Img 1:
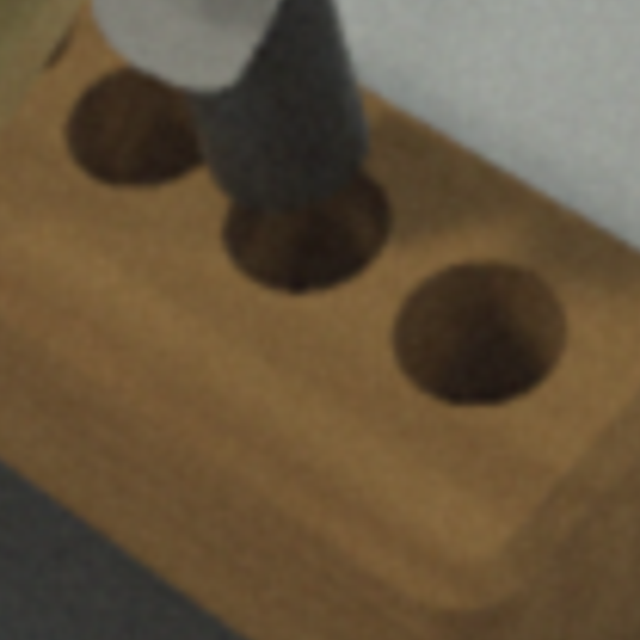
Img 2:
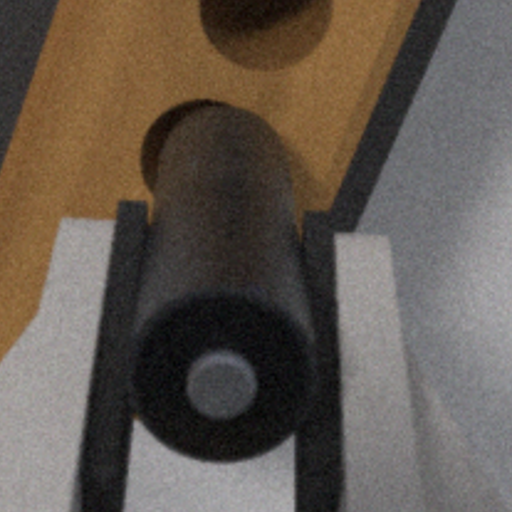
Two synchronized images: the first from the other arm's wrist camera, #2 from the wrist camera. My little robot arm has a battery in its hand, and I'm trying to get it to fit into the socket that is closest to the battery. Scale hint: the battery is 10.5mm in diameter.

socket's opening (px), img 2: (204, 161)
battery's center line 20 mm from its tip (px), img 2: (223, 243)
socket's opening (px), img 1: (307, 224)
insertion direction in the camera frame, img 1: [0.08, 0.68, 0.73]
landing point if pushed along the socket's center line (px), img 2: (224, 147)
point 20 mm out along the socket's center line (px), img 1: (265, 18)
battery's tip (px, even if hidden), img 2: (224, 167)
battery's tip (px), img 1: (289, 150)

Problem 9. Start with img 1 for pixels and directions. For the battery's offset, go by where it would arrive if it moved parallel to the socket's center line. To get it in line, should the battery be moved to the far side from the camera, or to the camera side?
To the camera side, 2 mm.

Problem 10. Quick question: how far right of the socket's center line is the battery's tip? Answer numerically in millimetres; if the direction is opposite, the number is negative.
0
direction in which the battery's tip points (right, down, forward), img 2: [0.00, -0.30, 0.95]
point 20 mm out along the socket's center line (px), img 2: (197, 251)
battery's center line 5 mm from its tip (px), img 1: (274, 98)

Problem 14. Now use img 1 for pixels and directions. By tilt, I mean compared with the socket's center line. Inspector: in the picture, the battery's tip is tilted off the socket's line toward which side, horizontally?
Right

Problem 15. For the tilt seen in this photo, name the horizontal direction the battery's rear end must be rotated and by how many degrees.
Right, 3°
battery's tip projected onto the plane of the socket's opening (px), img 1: (299, 199)

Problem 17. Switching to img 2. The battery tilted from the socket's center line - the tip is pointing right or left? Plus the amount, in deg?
0°
